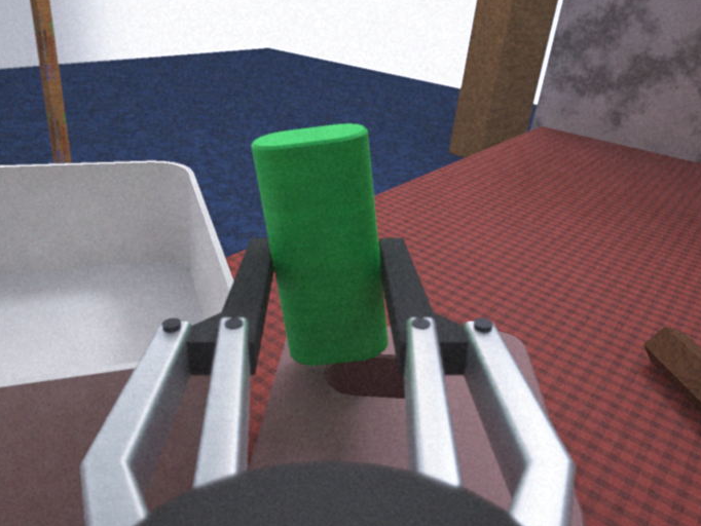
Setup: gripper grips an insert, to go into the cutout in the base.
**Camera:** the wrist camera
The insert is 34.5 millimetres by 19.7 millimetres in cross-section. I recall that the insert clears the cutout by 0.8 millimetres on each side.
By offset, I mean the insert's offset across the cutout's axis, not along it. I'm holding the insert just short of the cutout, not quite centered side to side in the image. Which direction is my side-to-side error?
Leftward.
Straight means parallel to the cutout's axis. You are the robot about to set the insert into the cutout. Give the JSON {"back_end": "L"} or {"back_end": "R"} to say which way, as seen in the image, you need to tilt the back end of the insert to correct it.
{"back_end": "R"}
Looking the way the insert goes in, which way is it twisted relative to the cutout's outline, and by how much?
Counterclockwise, 6°
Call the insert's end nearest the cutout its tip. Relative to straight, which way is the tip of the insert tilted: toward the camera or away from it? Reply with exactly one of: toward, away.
toward
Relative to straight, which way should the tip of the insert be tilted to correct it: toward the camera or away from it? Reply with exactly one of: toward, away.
away
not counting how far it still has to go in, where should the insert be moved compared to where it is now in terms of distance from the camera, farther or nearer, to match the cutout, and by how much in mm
nearer, 4.0 mm
